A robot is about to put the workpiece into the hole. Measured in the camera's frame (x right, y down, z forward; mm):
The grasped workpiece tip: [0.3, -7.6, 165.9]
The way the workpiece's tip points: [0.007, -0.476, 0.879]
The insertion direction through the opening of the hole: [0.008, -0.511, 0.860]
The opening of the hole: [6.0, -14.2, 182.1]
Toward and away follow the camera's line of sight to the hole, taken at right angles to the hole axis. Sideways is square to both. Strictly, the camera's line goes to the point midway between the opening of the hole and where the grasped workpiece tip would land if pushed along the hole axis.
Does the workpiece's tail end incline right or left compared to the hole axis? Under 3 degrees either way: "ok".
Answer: ok
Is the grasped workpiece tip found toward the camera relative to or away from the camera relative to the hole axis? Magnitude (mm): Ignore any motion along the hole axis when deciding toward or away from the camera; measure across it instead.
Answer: 2.7 mm toward
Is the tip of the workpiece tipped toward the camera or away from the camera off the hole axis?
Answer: away
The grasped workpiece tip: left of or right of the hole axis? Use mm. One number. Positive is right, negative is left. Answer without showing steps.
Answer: -5.5
